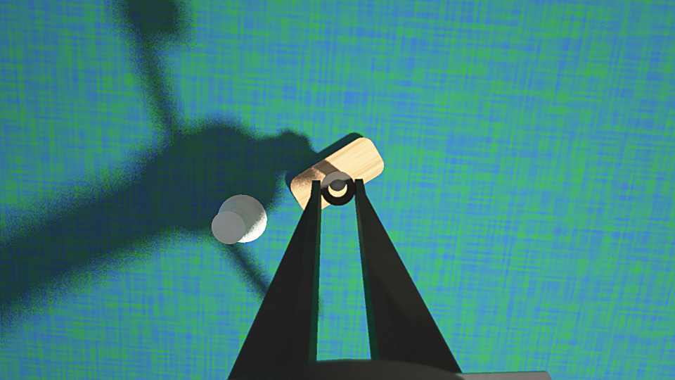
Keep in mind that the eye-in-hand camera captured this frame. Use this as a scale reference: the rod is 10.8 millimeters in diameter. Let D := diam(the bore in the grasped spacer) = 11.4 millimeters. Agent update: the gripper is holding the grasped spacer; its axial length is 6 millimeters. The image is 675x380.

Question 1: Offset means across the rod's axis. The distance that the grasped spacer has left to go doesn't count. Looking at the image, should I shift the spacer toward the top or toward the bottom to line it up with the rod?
Shift it toward the top of the image.
